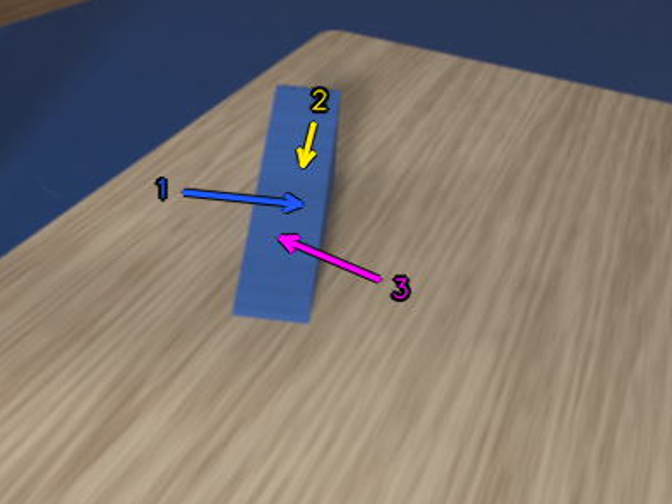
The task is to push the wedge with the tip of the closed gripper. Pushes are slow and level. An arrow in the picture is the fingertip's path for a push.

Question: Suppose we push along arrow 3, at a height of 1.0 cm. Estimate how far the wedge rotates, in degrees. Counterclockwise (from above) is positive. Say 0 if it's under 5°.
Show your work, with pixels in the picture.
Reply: The push goes from (378, 279) to (281, 238).
In the picture, it goes mostly left.
The center of mass is at (295, 189). Projected to the push's height, it's at (295, 200).
The push's line passes below the center of mass.
Pushing left, below the center of mass, turns it clockwise.
Answer: -33
